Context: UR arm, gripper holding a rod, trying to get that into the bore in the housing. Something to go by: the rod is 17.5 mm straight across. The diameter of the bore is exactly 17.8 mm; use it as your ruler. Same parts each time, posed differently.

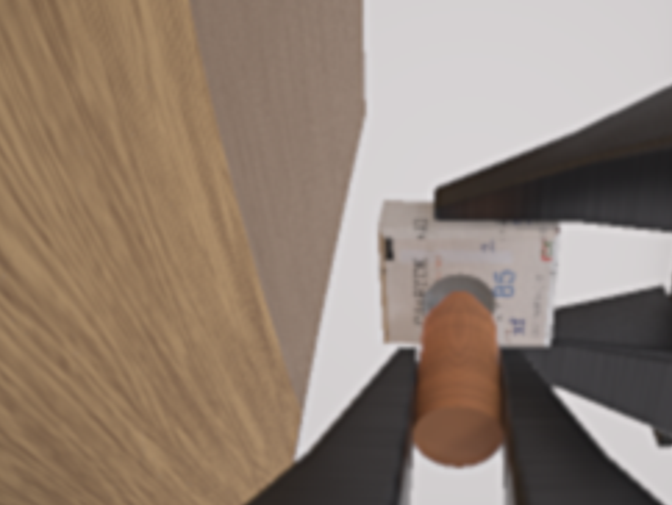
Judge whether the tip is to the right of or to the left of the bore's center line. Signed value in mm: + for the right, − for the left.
0.0

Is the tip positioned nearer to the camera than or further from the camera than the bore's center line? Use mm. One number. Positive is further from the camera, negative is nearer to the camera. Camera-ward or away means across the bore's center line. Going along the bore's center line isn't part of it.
0.0

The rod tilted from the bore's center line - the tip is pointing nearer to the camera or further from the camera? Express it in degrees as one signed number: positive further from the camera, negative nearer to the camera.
0
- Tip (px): [459, 305]
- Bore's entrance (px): [459, 304]
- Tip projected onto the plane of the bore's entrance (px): [459, 304]

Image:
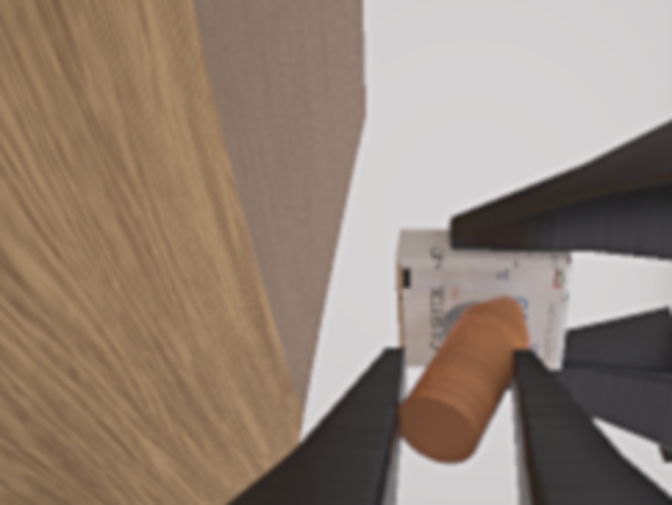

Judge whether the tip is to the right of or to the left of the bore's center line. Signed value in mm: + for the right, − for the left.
8.3

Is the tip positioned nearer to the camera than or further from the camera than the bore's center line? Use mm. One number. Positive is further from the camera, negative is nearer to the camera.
-7.9

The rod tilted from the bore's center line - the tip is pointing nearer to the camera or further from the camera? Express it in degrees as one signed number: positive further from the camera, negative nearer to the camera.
3
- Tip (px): [507, 310]
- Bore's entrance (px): [474, 330]
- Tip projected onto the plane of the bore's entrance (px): [506, 303]
